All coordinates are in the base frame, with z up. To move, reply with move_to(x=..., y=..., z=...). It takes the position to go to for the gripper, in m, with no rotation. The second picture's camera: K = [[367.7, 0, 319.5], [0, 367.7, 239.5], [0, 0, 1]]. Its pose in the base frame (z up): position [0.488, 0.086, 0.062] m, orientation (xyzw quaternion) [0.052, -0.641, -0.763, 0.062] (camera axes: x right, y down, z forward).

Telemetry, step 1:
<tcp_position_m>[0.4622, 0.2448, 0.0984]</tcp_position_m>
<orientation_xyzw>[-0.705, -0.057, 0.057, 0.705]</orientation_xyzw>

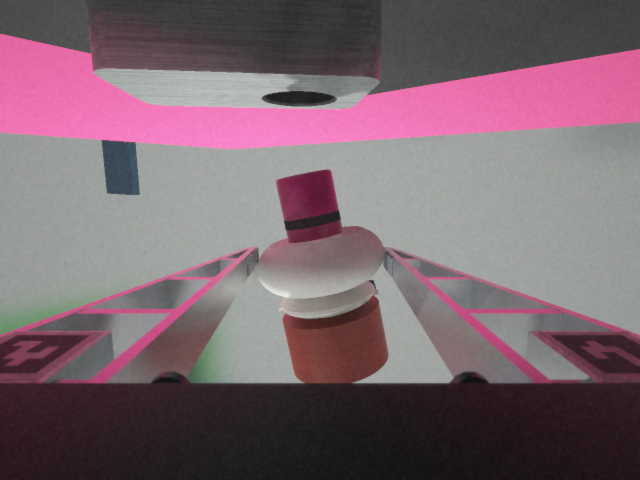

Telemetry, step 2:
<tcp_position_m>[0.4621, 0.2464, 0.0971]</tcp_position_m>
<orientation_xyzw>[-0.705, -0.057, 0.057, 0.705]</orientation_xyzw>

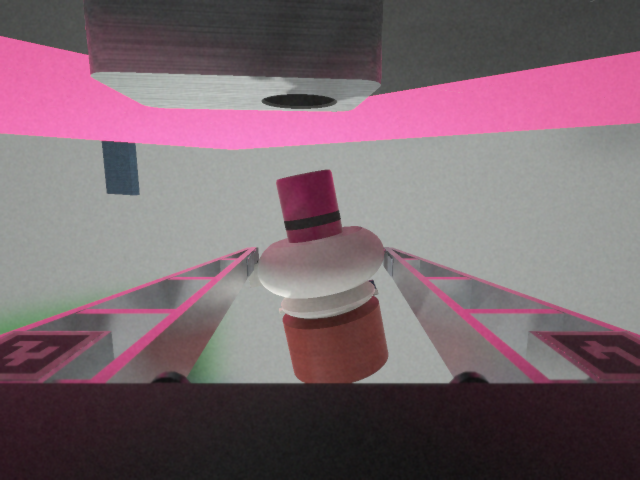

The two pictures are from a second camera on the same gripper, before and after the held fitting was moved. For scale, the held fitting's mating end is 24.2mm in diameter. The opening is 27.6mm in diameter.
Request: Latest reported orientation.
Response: [-0.705, -0.057, 0.057, 0.705]
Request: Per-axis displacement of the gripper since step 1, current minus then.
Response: [-0.0001, 0.0016, -0.0013]
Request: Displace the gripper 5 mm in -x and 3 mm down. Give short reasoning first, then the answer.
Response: Now at [0.4621, 0.2464, 0.0971]
Move by [-0.0050, 0.0000, -0.0030]
x: 0.4621 - 0.0050 = 0.4571
y: 0.2464 + 0.0000 = 0.2464
z: 0.0971 - 0.0030 = 0.0941
So: move_to(x=0.4571, y=0.2464, z=0.0941)
